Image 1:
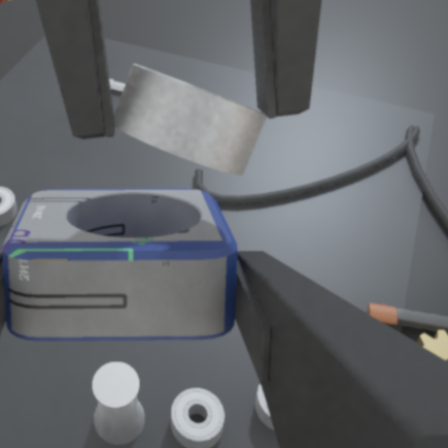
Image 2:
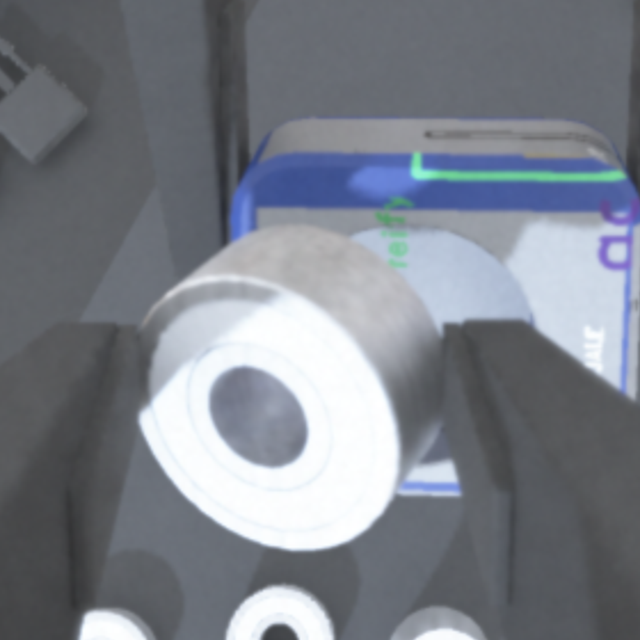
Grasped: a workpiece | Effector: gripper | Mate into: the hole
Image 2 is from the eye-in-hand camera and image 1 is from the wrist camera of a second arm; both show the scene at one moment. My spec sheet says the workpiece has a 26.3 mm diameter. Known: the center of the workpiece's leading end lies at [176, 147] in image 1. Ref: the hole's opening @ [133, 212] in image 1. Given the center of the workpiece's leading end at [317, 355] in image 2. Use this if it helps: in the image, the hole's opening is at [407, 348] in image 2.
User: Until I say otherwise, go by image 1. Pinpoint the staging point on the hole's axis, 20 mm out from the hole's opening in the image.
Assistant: [133, 113]
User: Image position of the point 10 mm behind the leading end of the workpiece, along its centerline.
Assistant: [196, 97]
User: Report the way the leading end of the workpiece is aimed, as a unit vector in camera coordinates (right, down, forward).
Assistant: [-0.36, 0.93, 0.12]
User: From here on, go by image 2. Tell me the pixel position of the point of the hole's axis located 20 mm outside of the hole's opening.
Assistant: [400, 440]
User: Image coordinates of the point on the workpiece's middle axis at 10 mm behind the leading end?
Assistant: [266, 408]
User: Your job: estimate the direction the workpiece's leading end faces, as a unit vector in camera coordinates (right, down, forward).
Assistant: [0.45, -0.31, 0.84]
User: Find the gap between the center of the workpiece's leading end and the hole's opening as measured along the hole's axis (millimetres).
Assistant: 15 mm
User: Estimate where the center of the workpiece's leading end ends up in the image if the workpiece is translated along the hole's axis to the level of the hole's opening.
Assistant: [330, 297]
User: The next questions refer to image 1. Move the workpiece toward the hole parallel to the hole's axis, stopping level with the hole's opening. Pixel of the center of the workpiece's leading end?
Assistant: [175, 221]
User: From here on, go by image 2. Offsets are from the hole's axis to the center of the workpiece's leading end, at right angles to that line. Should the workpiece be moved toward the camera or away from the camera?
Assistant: away from the camera
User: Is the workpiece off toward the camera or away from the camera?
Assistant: toward the camera
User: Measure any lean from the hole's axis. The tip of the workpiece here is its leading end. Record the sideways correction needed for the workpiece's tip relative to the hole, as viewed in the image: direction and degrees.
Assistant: Left, 20°
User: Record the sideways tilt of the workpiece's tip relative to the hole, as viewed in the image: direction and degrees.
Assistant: Right, 20°
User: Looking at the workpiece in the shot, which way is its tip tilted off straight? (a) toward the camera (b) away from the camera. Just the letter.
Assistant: a
